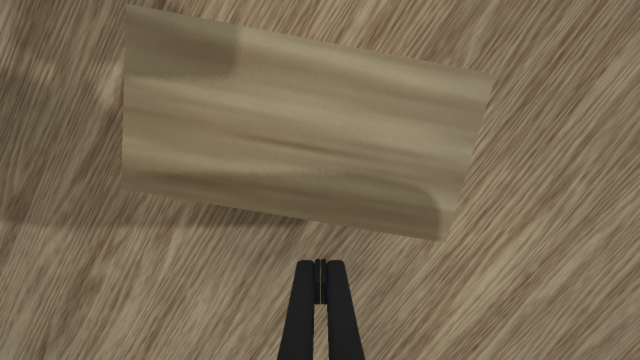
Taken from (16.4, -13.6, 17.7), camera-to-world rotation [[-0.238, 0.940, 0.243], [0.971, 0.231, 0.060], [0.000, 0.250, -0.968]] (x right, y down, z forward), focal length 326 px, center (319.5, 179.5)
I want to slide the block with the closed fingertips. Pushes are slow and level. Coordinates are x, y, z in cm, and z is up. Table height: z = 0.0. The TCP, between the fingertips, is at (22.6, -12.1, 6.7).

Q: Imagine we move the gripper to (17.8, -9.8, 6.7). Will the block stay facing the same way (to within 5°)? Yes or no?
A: No

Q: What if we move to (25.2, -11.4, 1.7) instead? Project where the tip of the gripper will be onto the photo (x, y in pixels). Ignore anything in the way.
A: (321, 267)

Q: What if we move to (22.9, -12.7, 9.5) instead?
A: (295, 322)

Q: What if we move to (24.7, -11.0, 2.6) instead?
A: (330, 267)
